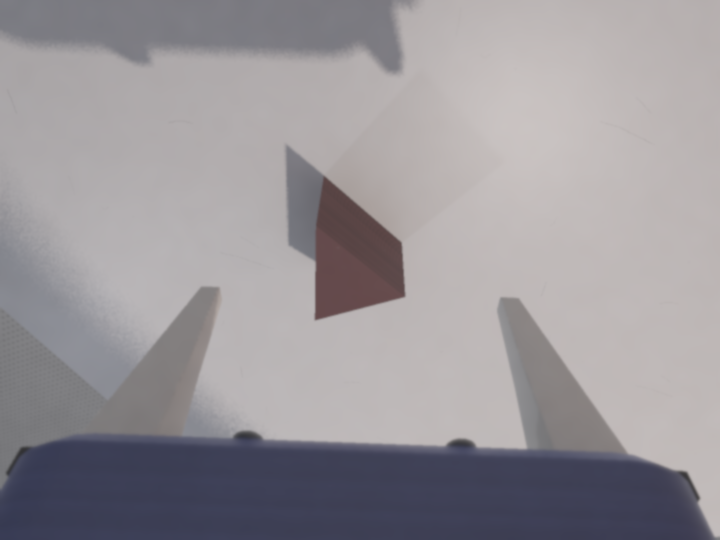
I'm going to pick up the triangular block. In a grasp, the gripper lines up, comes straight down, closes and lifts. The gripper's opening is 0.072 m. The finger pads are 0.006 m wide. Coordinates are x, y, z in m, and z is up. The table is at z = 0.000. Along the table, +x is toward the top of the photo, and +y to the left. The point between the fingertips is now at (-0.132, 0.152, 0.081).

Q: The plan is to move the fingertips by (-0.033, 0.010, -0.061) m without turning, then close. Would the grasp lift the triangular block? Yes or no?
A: Yes

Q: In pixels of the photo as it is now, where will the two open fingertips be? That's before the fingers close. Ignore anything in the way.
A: (244, 252) and (429, 259)
